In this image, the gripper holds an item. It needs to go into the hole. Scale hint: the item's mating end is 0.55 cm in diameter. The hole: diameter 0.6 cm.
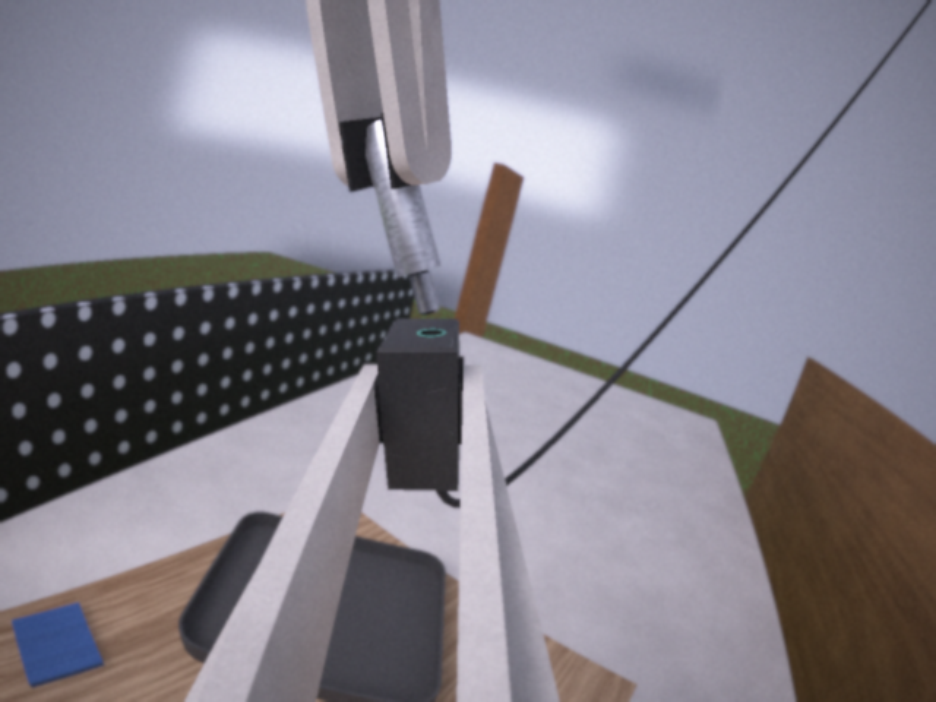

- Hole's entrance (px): (431, 332)
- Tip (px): (430, 313)
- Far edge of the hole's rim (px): (431, 329)
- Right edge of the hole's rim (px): (442, 332)
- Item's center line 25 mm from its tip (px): (405, 218)
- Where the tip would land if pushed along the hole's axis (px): (430, 336)
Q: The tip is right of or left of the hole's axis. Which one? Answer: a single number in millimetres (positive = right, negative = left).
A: -0.2
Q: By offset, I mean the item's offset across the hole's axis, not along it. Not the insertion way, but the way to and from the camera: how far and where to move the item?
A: 3.3 mm farther from the camera
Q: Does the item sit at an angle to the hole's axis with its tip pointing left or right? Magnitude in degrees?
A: 13.7° right
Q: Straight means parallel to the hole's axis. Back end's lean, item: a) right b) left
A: b
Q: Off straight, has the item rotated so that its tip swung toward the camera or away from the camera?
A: Toward the camera
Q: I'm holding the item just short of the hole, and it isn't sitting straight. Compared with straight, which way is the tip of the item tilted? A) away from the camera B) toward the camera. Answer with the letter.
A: B
